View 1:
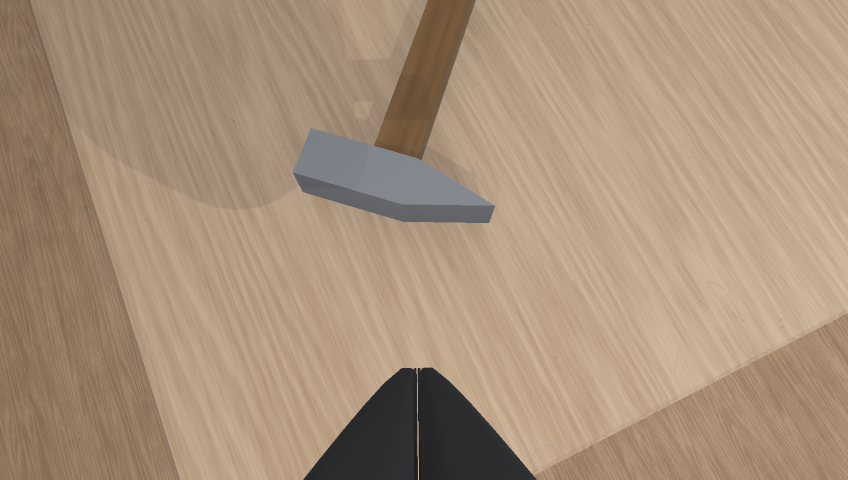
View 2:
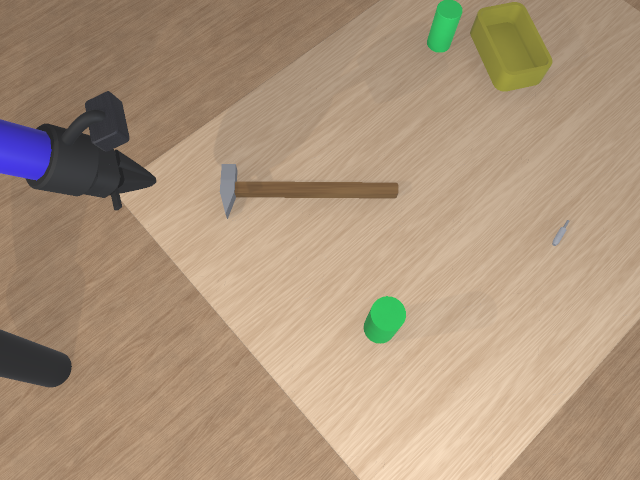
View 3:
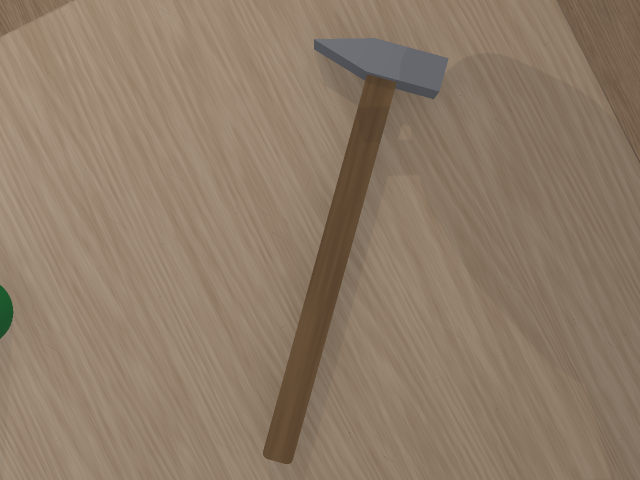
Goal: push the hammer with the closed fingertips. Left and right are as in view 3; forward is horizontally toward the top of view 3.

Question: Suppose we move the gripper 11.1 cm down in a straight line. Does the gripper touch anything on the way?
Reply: Yes.
